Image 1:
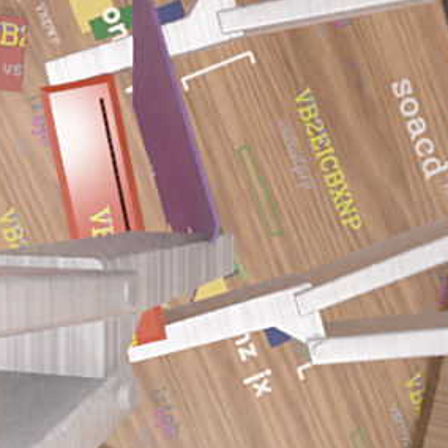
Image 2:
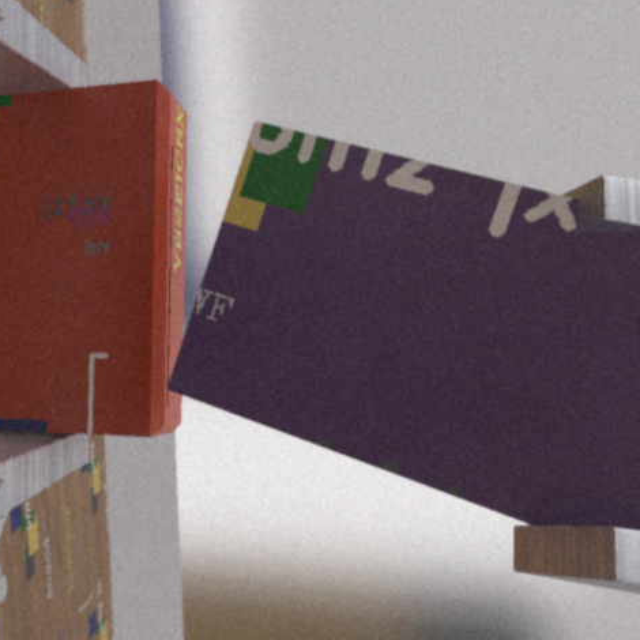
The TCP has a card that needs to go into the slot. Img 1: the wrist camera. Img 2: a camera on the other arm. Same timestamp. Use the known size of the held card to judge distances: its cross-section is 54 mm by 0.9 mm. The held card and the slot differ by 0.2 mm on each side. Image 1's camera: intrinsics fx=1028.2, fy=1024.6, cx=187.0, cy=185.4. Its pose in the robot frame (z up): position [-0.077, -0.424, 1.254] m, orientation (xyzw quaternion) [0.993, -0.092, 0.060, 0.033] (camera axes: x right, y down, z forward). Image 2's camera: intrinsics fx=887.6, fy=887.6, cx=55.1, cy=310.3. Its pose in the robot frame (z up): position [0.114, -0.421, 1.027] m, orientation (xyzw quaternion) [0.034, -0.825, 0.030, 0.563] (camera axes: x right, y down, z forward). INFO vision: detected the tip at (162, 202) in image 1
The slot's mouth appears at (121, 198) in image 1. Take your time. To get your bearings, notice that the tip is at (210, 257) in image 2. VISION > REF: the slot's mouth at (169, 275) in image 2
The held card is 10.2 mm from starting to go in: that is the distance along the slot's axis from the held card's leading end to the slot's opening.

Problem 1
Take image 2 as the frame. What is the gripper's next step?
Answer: Swing the card's back end 18 degrees toward the top of the picture and 2 degrees to the far side, pivoting on its tip. Roll it 3 degrees clockwise, as seen from its back end. Move the card 3.5 mm toward the bottom of the picture and 9.1 mm to the far side. Then guide it straight in.
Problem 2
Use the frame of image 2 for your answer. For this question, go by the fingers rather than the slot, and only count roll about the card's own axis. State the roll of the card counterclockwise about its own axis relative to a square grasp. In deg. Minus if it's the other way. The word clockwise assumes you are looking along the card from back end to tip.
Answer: 15
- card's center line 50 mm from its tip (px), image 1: (168, 143)
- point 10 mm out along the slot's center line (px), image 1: (123, 201)
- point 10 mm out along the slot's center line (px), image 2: (218, 274)
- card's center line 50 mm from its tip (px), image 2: (483, 341)
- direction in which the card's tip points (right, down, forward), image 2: [-0.88, -0.31, 0.36]
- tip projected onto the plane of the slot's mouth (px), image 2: (158, 258)
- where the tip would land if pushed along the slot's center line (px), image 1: (158, 200)
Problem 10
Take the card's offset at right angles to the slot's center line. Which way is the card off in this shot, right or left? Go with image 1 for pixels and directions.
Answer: It's off to the right.
